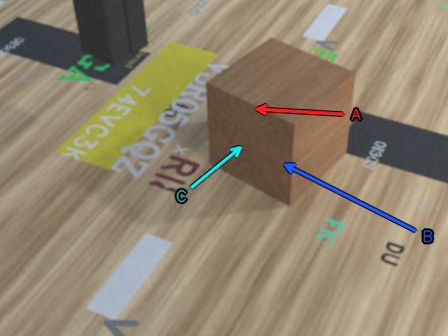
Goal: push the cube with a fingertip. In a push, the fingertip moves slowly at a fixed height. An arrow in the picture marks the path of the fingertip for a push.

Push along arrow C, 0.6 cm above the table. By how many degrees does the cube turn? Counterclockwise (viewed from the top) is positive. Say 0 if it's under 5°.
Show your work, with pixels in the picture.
The push goes from [191, 186] to [240, 147].
In the picture, it goes mostly right.
The center of mass is at [280, 119]. Projected to the push's height, it's at [279, 146].
The push's line passes above the center of mass.
Pushing right, above the center of mass, turns it clockwise.
Answer: -12
